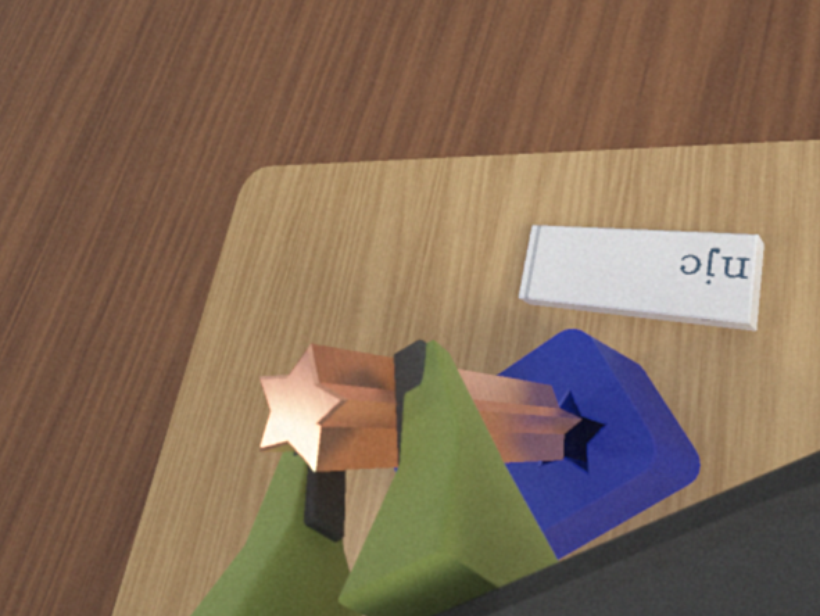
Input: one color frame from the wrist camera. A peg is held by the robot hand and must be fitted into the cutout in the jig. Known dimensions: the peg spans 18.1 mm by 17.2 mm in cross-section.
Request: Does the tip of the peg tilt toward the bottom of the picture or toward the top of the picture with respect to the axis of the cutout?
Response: up

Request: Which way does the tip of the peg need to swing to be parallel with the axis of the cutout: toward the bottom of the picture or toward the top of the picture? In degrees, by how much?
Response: down, 5°

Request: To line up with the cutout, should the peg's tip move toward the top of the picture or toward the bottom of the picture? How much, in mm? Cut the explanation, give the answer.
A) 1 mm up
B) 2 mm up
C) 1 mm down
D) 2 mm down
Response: C

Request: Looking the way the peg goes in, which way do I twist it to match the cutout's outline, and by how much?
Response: Counterclockwise, 5°

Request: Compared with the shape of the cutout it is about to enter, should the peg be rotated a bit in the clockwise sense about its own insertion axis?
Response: No

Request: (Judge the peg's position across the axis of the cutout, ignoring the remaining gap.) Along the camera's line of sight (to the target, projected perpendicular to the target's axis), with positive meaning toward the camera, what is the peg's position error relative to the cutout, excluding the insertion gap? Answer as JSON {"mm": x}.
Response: {"mm": -1}

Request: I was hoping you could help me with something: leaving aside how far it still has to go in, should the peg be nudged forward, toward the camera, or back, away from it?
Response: forward

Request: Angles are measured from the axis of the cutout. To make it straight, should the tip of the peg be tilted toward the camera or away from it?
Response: The tip should be tilted 3° toward the camera.

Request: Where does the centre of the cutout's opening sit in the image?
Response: (565, 432)

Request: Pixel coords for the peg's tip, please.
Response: (547, 423)

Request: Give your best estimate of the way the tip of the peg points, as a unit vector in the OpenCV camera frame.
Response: [0.54, 0.28, 0.79]

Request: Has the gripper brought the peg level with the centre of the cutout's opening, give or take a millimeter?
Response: no

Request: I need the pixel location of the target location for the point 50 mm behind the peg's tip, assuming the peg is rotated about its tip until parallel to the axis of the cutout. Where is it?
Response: (446, 392)

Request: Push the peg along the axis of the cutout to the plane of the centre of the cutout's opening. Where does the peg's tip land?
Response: (563, 428)
